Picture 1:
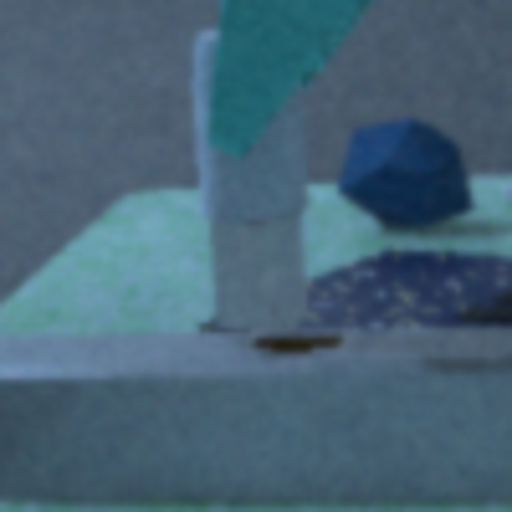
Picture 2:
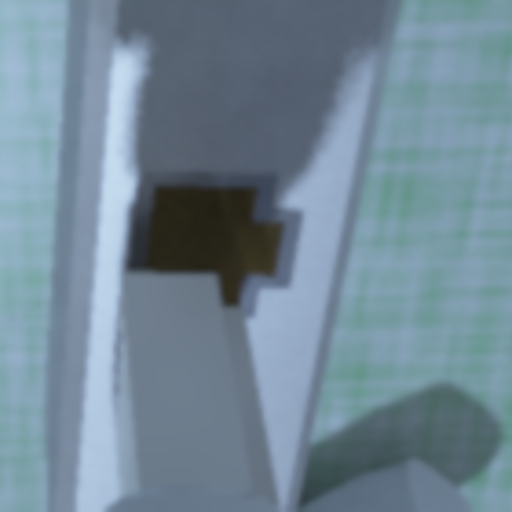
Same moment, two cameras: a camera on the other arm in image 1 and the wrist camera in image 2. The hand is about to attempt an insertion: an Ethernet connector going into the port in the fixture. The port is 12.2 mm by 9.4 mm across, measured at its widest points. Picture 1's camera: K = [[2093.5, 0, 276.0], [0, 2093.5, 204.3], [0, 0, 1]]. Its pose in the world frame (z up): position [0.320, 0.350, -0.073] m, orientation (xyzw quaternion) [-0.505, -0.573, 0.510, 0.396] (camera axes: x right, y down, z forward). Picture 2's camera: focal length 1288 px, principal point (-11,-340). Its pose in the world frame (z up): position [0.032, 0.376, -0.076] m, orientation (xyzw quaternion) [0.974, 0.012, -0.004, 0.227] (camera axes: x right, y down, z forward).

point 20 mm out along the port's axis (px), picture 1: (289,197)
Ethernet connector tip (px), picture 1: (262,321)
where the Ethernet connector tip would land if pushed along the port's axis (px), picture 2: (158,296)
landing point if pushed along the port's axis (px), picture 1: (263,339)
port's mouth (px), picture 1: (297,342)
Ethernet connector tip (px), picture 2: (161,327)
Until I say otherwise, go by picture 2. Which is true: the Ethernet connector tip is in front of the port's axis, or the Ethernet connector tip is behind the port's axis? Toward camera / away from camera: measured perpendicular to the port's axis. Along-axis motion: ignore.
behind
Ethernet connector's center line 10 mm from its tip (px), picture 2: (178,470)
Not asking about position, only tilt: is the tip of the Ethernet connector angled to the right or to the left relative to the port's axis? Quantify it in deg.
0°
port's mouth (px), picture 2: (198,247)
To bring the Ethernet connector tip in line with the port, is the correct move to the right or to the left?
right
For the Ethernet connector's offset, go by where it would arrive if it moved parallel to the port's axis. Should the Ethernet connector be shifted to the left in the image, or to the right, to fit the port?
It should be shifted to the right.
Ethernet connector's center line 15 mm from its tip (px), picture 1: (255,213)
